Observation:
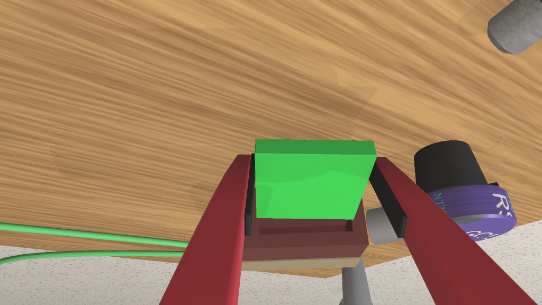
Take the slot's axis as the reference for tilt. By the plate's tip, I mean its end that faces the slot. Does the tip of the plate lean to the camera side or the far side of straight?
It leans to the camera side, by 11°.

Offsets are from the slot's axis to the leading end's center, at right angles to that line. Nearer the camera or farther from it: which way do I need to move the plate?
Nearer the camera.

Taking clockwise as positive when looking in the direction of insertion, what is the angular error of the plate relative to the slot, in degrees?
2°

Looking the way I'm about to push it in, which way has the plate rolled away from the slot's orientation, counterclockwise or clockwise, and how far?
Clockwise, 2°.
